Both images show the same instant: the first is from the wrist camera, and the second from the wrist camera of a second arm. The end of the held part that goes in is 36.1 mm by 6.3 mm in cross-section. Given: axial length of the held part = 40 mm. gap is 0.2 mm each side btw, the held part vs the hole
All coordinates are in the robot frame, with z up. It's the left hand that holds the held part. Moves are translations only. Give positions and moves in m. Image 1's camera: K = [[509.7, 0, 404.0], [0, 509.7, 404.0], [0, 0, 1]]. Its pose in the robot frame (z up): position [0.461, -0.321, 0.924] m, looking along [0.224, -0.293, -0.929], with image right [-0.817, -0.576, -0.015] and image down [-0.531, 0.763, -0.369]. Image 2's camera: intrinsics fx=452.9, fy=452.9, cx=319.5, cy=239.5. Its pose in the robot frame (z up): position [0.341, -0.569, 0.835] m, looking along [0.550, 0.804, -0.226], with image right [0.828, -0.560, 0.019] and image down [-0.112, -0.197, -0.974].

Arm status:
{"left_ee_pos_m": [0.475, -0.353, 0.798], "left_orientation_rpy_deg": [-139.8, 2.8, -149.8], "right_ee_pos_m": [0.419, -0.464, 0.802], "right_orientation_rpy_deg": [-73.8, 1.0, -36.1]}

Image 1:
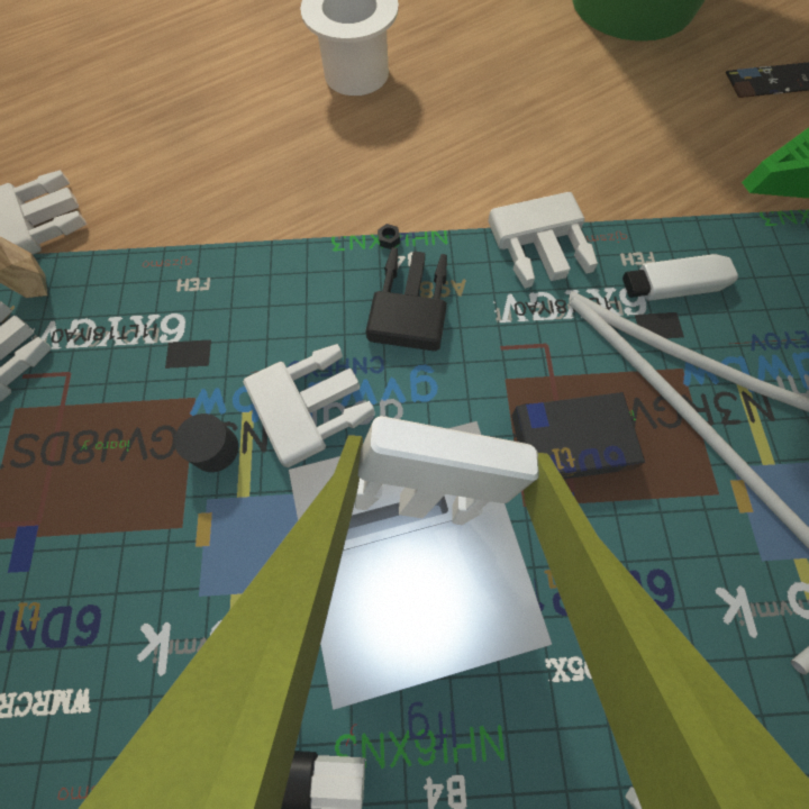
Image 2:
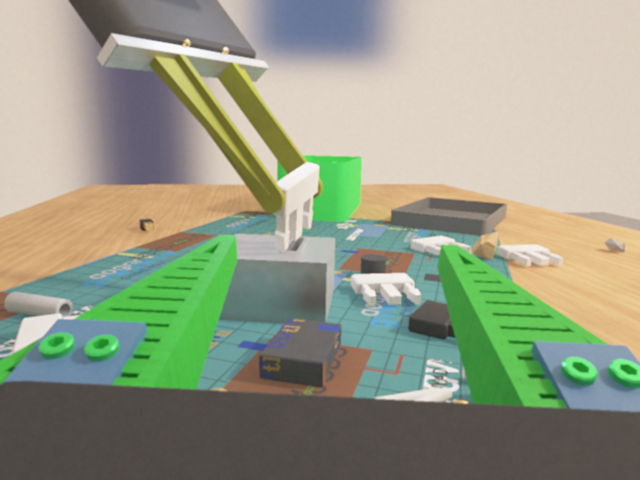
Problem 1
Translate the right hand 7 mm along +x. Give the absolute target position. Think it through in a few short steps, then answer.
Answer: Now at [0.419, -0.464, 0.802]
Move by [0.007, 0.000, 0.000]
x: 0.419 + 0.007 = 0.426
y: -0.464 + 0.000 = -0.464
z: 0.802 + 0.000 = 0.802
Answer: [0.426, -0.464, 0.802]
